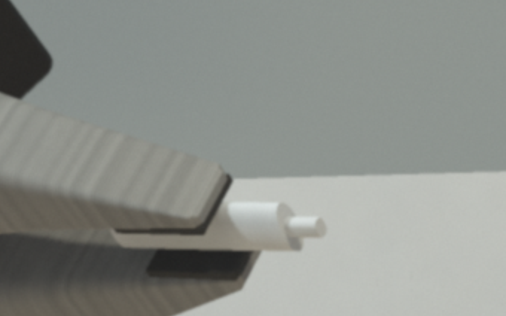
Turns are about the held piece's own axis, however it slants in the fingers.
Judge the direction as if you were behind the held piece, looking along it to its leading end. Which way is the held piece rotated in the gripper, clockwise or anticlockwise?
Anticlockwise
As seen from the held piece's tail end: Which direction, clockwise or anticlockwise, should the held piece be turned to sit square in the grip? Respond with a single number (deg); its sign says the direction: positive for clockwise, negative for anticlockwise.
11
